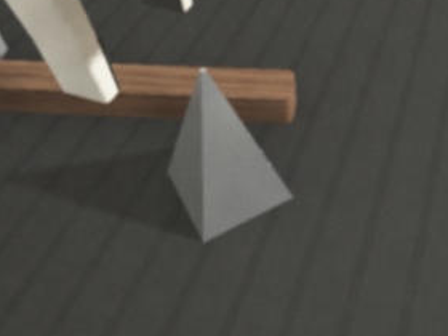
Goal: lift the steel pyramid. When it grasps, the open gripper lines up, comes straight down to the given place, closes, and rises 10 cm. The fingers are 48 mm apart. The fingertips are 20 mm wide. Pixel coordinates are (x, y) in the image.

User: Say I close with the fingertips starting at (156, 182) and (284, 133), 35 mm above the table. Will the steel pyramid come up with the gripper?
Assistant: Yes.
